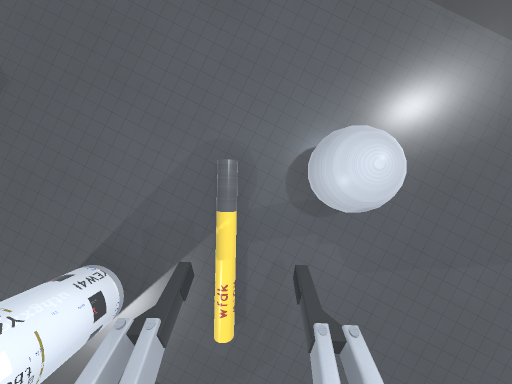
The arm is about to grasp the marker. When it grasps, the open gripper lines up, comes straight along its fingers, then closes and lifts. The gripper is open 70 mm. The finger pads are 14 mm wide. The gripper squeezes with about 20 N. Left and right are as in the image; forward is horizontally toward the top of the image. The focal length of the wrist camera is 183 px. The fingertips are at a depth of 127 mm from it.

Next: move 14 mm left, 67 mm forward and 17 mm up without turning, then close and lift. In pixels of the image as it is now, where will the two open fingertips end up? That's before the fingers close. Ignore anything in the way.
(159, 169) and (276, 171)

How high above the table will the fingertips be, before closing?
45 mm

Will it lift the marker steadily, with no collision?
No.

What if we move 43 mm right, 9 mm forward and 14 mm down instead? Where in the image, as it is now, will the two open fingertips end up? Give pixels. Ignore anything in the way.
(255, 250) and (347, 252)

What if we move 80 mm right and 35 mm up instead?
(326, 299) and (469, 303)
